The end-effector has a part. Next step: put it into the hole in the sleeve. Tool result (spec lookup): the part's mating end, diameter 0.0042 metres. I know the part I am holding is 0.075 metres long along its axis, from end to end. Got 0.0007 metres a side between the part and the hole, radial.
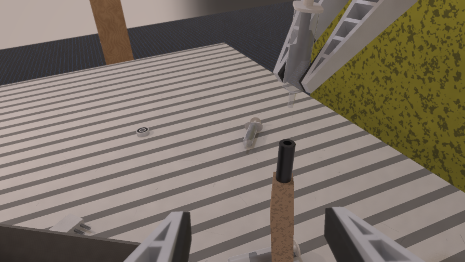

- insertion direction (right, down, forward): [-0.02, 0.86, 0.50]
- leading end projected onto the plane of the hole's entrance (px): (286, 140)
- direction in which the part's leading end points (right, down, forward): [-0.07, 0.86, 0.50]

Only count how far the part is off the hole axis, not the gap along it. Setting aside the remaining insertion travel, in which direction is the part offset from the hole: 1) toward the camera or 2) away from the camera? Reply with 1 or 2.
2

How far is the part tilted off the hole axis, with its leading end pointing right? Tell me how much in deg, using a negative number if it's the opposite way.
-3

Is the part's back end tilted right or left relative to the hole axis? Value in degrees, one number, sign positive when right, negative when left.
3
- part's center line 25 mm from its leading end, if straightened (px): (294, 67)
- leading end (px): (290, 106)
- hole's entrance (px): (287, 143)
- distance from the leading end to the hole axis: 3 mm
